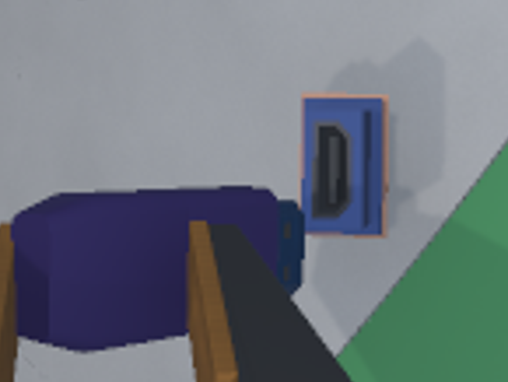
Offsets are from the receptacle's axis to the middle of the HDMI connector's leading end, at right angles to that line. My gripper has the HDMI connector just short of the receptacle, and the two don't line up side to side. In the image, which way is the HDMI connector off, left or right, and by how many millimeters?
Left, 2.0 mm

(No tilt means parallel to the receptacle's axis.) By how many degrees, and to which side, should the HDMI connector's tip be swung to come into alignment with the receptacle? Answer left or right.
27.2 degrees, left

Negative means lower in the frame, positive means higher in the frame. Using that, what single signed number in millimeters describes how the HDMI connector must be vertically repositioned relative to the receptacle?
+10.2 mm
